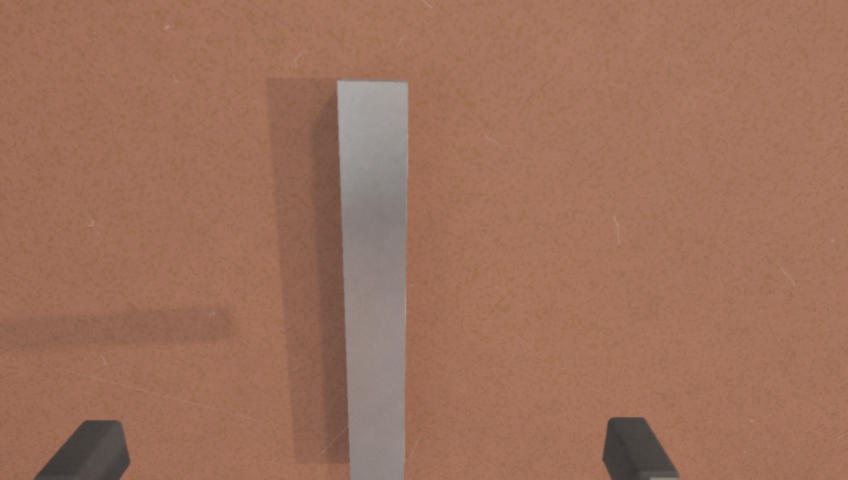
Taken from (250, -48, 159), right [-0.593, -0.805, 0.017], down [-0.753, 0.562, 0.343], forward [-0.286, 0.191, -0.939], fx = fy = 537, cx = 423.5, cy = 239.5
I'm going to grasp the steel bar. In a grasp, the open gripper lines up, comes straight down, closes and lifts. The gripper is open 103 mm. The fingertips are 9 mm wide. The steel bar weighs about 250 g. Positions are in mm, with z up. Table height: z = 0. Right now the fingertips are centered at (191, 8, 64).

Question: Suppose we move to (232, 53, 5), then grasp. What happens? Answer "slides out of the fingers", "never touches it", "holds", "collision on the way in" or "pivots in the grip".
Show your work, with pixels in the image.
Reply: Open fingertips: (25, 295) and (355, 295)
Their height above the table: 5 mm
Way in: a finger hits the steel bar at (356, 323).
Answer: collision on the way in

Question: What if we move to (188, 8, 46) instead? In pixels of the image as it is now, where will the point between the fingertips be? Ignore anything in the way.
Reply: (382, 397)
